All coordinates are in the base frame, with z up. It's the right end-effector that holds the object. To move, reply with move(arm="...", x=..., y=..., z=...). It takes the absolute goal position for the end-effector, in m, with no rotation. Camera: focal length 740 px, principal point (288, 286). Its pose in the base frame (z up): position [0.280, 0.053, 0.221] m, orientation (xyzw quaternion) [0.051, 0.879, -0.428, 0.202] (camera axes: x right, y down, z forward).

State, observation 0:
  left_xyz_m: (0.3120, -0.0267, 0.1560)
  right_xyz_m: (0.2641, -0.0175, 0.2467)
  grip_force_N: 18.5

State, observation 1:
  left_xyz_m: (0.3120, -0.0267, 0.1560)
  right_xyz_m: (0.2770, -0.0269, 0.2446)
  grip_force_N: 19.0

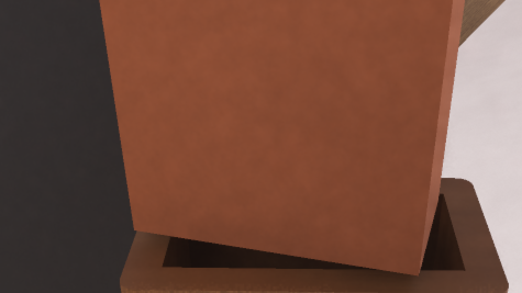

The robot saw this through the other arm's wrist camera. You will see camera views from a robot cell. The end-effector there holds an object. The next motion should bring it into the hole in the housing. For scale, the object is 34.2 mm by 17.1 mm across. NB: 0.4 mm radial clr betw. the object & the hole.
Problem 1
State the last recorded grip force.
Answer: 19.0 N

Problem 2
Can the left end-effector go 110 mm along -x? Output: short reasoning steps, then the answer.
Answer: Now at (0.3120, -0.0267, 0.1560)
Move by (-0.1100, 0.0000, 0.0000)
x: 0.3120 - 0.1100 = 0.2020
y: -0.0267 + 0.0000 = -0.0267
z: 0.1560 + 0.0000 = 0.1560
Final answer: move(arm="left", x=0.2020, y=-0.0267, z=0.1560)
